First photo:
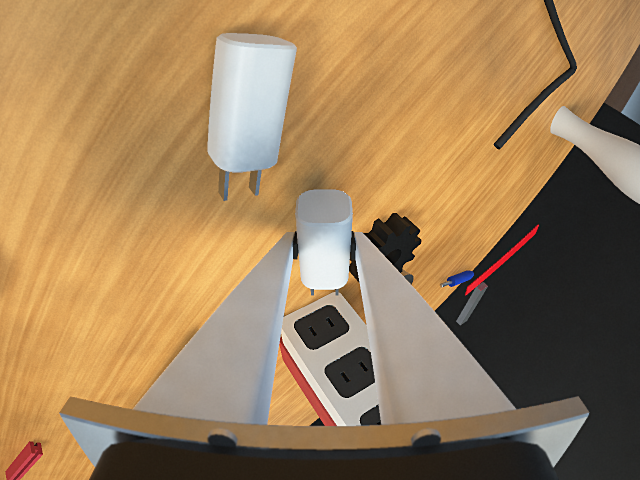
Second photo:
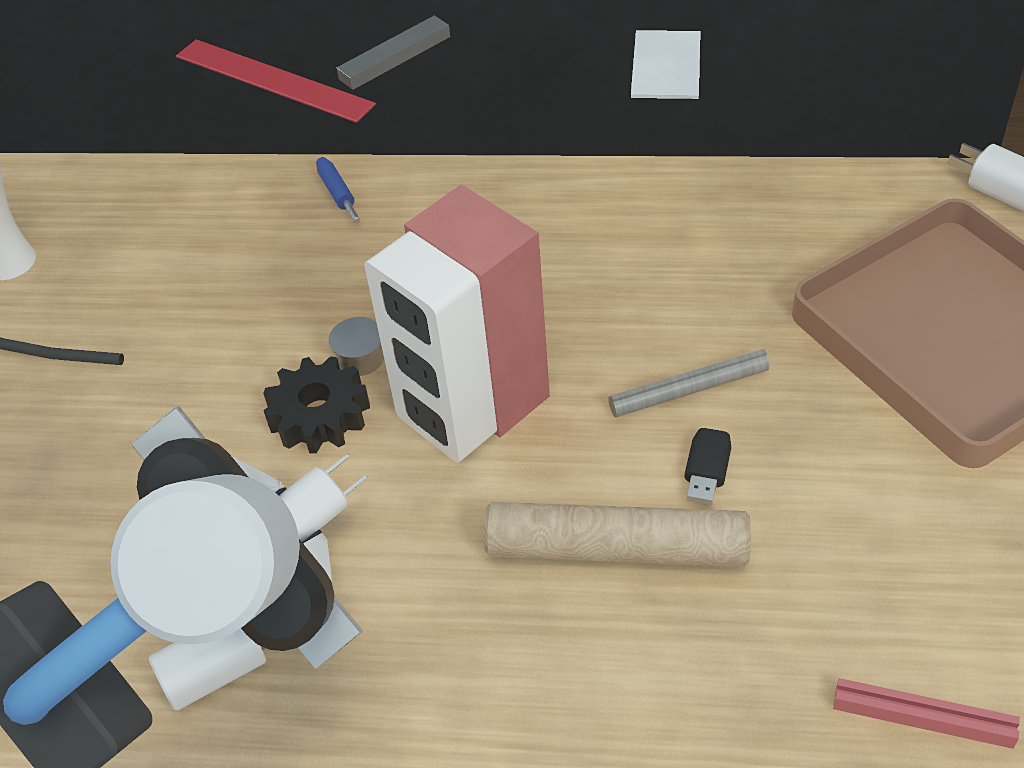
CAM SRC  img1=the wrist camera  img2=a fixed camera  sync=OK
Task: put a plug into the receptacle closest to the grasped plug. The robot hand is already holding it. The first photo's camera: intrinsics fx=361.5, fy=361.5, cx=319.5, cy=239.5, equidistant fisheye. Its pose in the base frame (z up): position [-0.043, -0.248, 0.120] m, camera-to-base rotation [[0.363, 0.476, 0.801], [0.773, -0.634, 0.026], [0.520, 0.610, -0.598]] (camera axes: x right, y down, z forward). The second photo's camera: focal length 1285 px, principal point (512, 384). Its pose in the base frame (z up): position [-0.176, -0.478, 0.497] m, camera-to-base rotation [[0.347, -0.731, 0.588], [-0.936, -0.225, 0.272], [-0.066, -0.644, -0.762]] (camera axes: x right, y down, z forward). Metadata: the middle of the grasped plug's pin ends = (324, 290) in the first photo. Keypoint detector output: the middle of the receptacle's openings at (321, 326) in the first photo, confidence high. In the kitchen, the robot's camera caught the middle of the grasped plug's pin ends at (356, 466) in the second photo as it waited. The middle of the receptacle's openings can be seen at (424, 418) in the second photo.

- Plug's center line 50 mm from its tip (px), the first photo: (324, 220)
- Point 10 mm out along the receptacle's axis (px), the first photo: (321, 318)
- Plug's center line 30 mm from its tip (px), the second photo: (306, 506)
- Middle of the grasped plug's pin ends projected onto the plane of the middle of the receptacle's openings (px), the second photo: (424, 413)
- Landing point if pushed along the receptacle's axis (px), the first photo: (324, 331)
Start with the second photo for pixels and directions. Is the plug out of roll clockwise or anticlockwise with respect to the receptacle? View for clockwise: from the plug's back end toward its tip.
Clockwise
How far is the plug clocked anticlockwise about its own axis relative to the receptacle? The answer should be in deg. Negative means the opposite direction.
-32
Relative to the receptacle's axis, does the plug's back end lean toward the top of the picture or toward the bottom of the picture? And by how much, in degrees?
0 deg
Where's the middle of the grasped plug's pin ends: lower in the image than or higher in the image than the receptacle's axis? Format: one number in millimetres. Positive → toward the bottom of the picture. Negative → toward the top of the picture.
-2
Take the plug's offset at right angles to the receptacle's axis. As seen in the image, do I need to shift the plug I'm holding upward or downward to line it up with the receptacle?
downward
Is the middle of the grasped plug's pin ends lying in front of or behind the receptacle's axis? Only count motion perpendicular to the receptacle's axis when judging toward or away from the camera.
In front
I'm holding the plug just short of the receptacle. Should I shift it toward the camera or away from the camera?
I should shift it away from the camera.
